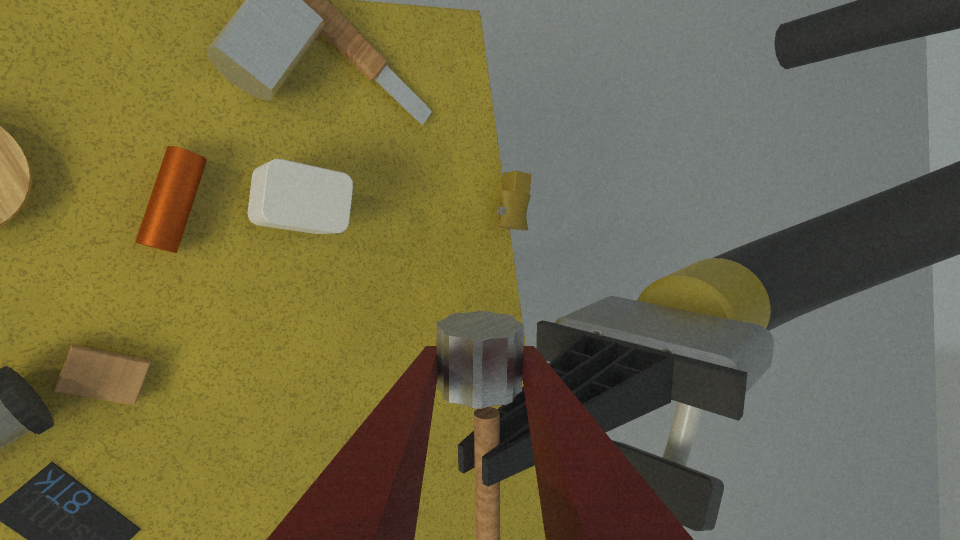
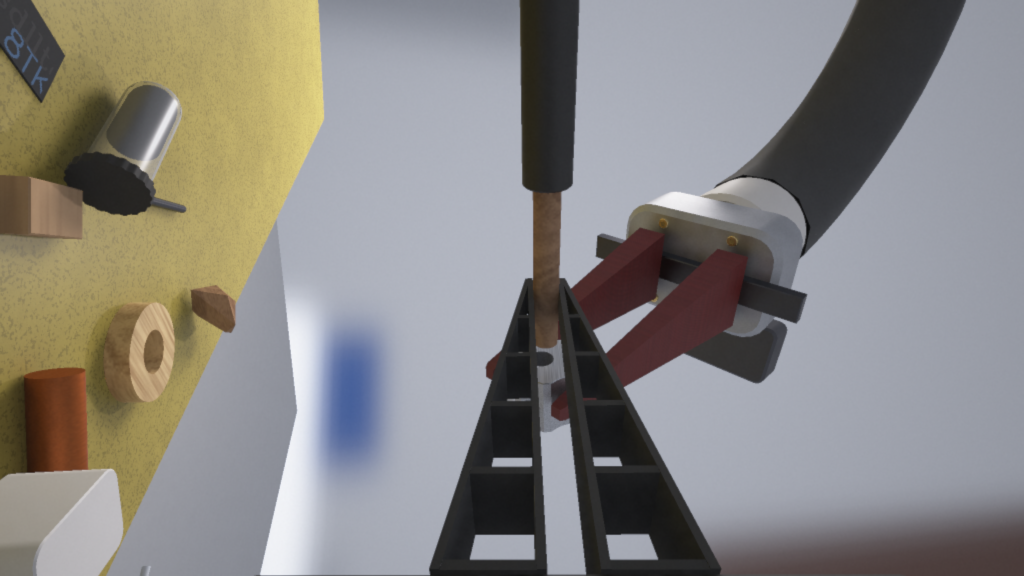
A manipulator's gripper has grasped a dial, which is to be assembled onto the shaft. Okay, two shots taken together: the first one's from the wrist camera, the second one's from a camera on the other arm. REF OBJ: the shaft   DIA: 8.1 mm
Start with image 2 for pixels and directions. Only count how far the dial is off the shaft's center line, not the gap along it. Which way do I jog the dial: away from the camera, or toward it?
toward
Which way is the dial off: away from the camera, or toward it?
away
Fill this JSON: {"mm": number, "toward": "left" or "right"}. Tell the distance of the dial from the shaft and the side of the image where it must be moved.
{"mm": 1.2, "toward": "right"}
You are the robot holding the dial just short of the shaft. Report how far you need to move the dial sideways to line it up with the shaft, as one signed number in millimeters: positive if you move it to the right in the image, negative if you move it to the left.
+1.2 mm
